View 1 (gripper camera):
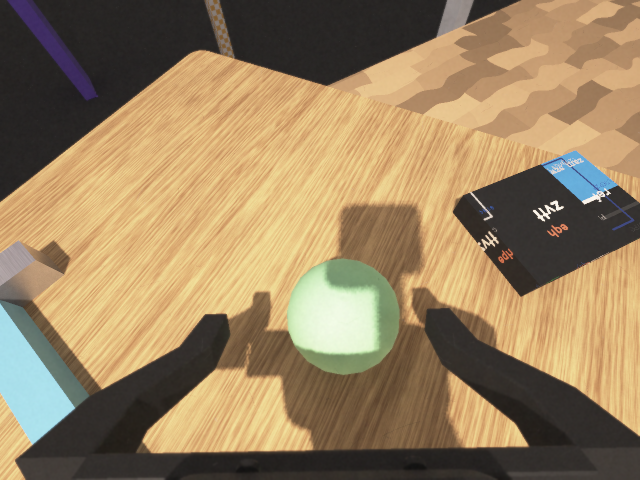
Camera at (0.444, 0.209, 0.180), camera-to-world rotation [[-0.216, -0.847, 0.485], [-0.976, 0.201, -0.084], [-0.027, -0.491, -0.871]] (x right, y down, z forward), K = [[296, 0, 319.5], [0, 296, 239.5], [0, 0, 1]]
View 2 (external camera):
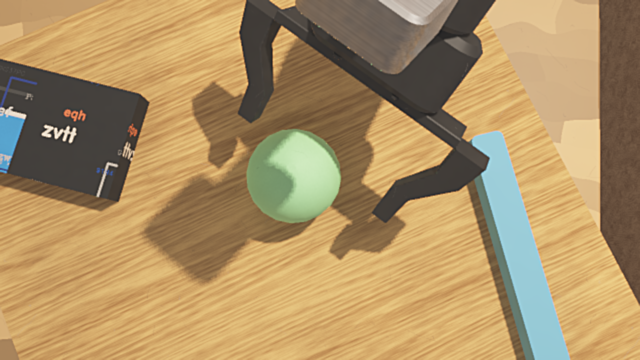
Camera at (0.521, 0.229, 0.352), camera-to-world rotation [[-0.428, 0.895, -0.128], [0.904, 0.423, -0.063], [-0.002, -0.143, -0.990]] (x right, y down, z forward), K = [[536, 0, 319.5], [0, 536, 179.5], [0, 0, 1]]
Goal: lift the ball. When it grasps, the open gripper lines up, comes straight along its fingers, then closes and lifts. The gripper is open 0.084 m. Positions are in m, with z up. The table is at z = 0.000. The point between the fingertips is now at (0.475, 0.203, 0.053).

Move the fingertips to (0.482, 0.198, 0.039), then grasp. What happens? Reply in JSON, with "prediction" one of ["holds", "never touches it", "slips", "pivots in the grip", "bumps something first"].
{"prediction": "holds"}

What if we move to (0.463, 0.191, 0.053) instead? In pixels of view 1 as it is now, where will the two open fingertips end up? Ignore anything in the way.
(260, 347) and (465, 342)

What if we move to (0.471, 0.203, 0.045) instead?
(234, 339) and (424, 334)

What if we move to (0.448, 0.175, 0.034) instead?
(306, 381) and (495, 377)
